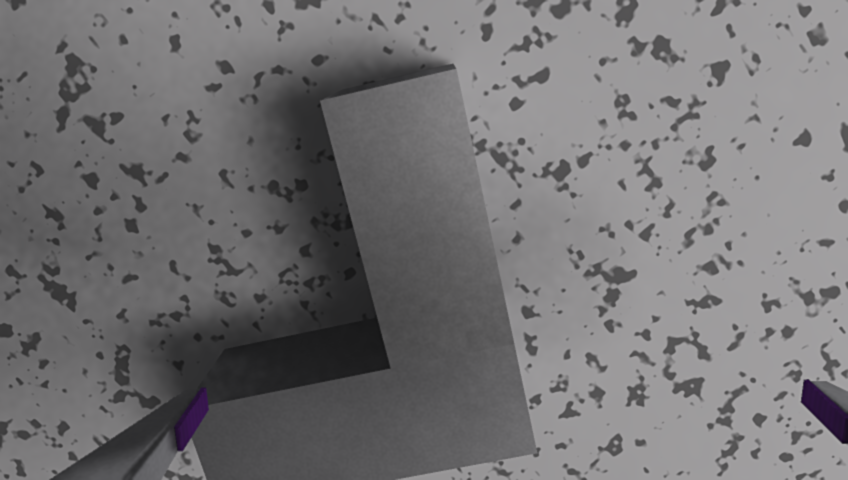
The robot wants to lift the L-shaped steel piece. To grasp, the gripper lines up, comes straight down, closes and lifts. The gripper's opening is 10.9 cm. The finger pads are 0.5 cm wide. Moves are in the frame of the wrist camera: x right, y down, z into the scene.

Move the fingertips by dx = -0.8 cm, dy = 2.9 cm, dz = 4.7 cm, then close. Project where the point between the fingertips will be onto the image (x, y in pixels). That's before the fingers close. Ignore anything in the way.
(447, 466)

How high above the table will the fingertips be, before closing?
1.4 cm

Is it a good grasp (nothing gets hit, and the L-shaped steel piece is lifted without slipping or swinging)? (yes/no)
no
